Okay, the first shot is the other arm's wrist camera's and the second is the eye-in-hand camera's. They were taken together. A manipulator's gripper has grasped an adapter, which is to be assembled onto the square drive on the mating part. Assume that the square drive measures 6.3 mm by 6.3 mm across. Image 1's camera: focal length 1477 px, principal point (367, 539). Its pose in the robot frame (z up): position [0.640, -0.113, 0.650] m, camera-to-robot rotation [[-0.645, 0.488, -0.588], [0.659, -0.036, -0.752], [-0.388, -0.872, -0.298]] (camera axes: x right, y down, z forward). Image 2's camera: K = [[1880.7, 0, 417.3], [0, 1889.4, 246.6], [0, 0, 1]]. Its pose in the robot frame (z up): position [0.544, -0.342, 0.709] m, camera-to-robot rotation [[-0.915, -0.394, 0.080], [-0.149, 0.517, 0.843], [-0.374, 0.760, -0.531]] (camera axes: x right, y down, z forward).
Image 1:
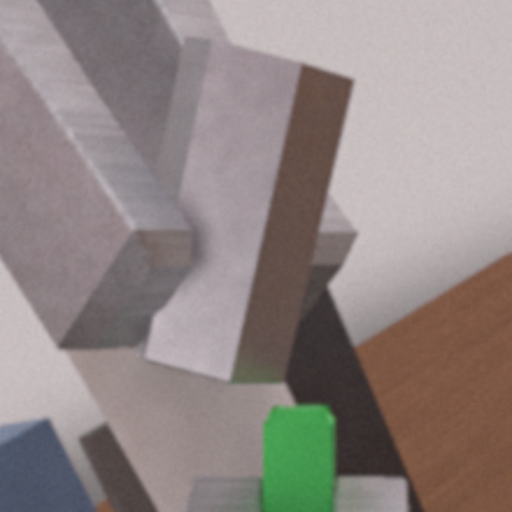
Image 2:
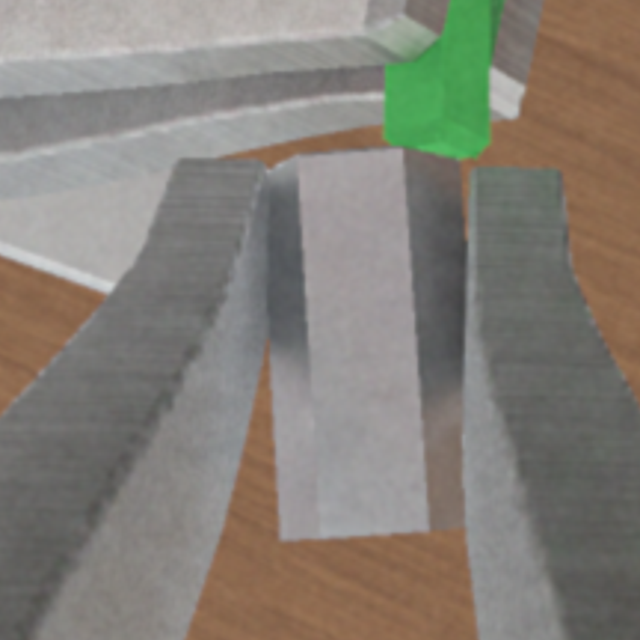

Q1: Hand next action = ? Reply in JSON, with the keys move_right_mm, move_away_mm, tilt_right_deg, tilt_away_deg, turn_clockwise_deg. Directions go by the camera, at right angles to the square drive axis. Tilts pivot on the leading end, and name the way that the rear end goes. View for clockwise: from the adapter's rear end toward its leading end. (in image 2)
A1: {"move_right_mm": 6.0, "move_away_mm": 6.6, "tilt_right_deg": -5, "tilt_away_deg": -14, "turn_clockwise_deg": -35}

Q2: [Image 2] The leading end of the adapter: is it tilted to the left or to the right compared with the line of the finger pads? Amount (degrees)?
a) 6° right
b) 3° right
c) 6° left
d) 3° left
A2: c

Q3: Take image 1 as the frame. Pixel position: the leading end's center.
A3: (201, 364)

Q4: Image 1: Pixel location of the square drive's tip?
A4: (299, 407)

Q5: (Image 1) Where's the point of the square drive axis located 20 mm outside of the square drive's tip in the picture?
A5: (299, 184)

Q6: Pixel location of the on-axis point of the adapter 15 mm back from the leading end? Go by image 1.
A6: (238, 200)

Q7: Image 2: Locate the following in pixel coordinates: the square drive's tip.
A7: (436, 154)

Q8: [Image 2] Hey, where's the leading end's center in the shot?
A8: (359, 164)

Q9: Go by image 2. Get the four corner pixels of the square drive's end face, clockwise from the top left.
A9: (390, 152), (441, 135), (482, 157), (432, 173)

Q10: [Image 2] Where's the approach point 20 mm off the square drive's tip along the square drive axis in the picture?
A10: (434, 396)

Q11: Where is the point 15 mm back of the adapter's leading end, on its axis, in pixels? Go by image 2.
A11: (372, 363)

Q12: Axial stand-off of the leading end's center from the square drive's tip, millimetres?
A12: 3.9 mm

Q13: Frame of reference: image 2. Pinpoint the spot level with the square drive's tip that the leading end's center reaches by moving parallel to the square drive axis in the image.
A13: (360, 117)

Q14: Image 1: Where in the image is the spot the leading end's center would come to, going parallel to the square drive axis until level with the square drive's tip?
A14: (202, 407)

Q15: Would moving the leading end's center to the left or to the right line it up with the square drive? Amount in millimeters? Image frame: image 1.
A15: 8.9 mm right

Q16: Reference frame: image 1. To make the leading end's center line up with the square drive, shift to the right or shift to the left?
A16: Right

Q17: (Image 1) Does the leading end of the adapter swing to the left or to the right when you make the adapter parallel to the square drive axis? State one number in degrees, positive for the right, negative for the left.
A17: 13

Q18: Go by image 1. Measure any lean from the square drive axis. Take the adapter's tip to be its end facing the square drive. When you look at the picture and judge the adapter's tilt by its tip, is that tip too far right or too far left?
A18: The tip is too far left.
